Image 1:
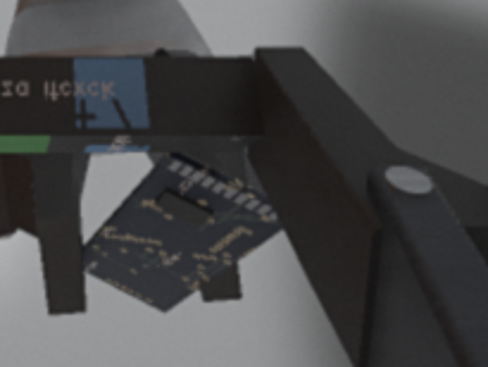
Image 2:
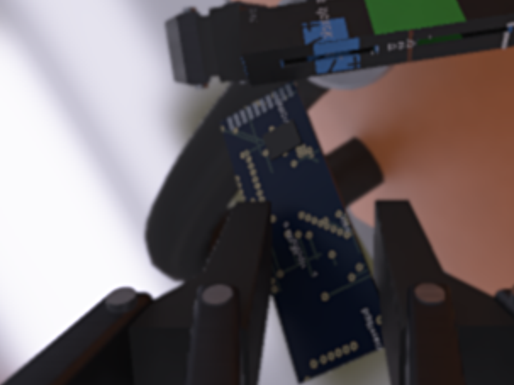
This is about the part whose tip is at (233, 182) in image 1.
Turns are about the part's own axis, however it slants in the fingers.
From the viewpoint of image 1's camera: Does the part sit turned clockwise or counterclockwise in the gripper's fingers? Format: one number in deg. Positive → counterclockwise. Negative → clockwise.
-25
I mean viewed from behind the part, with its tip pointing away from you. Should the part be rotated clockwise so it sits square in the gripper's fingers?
Yes
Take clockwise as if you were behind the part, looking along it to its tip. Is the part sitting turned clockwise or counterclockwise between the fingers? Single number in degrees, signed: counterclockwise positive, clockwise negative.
25
